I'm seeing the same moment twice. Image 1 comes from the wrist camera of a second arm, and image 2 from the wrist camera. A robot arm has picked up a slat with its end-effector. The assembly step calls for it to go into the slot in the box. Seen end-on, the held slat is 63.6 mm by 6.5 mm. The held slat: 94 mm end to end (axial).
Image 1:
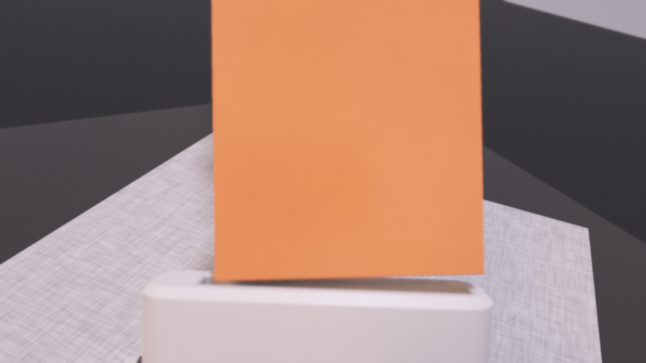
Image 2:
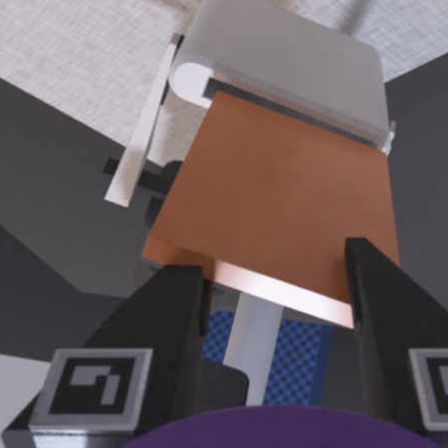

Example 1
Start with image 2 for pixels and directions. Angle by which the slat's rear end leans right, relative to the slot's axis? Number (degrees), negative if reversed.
-1
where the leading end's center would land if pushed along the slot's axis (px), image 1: [349, 285]
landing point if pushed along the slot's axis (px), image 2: [300, 126]
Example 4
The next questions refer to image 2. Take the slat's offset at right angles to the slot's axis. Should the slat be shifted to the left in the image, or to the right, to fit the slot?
It should be shifted to the left.
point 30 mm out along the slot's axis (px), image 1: [340, 160]
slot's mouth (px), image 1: [335, 283]
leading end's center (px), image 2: [299, 129]
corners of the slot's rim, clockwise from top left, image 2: [209, 77], [379, 144], [369, 161], [202, 96]
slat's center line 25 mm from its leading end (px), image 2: [295, 160]
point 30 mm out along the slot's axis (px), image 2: [286, 166]
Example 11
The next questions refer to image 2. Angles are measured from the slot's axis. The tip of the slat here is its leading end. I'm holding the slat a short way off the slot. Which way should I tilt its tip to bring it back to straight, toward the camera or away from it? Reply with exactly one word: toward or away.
toward
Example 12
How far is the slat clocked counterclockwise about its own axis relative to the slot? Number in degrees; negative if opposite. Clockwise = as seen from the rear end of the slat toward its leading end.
3
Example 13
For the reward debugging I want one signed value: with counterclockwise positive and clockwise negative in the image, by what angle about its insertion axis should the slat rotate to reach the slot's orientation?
-3°
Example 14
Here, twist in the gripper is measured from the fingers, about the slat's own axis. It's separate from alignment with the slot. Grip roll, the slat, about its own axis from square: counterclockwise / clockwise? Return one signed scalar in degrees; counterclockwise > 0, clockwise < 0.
-20
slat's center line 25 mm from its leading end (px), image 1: [348, 172]
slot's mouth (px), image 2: [292, 120]
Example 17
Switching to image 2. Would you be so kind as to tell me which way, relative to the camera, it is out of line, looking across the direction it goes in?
Away from the camera
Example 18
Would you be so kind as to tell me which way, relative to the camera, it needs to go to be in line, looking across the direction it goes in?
Toward the camera
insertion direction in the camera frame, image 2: [0.07, -0.59, 0.81]
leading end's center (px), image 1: [350, 275]
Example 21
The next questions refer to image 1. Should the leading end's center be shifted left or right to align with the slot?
left
